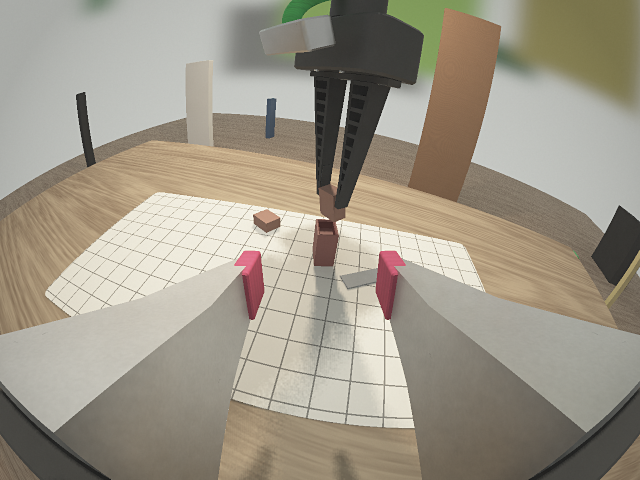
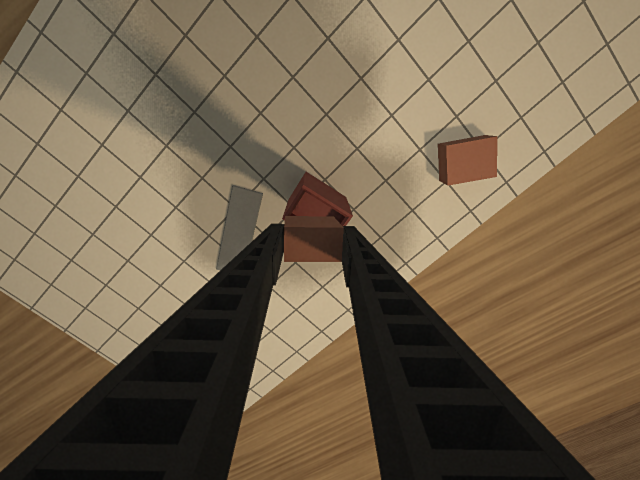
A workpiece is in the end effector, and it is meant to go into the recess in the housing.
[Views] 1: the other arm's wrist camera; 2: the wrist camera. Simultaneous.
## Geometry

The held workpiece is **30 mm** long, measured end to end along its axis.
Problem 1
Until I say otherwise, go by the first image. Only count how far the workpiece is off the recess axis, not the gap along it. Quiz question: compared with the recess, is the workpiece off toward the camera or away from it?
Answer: Toward it
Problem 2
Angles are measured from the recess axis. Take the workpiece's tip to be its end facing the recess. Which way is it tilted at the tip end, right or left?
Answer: right
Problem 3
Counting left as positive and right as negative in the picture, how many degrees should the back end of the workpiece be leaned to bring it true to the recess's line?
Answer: -9°
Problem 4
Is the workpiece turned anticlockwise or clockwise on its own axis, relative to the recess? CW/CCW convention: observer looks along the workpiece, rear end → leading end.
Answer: anticlockwise
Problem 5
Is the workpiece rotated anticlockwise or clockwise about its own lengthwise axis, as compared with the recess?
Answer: anticlockwise
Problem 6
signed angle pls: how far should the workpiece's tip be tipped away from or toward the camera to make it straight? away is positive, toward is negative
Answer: -2°
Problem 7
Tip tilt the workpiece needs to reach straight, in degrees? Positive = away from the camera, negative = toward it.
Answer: -2°
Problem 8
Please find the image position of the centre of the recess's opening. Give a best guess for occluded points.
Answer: [327, 226]
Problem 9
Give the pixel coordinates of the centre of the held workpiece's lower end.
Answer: [332, 215]
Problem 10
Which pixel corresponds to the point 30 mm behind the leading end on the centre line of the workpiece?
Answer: [331, 189]
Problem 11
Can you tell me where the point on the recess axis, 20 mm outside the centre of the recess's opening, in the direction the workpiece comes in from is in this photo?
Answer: [329, 211]
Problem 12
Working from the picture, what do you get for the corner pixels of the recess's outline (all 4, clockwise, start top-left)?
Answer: [318, 220], [333, 221], [335, 234], [320, 233]
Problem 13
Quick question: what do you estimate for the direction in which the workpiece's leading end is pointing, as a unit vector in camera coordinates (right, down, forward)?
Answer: [0.06, 0.80, 0.60]
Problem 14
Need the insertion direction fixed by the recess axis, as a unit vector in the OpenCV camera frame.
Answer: [-0.11, 0.81, 0.58]
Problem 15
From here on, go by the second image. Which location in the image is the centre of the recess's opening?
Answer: [317, 217]
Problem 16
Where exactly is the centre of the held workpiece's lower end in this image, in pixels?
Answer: [309, 230]
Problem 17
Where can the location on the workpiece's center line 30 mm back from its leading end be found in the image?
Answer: [313, 244]
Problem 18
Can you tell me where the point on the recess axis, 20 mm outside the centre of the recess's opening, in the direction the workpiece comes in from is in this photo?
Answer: [317, 229]
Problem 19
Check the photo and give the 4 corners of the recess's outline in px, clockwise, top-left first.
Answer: [305, 192], [345, 217], [329, 241], [289, 217]
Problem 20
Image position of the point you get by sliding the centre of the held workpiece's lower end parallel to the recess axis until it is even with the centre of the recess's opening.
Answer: [309, 220]
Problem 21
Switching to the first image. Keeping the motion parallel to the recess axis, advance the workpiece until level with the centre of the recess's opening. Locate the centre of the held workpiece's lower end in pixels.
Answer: [330, 228]
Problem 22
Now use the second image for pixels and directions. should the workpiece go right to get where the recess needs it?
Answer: yes
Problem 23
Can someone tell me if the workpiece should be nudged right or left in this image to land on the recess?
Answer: It should be nudged right.
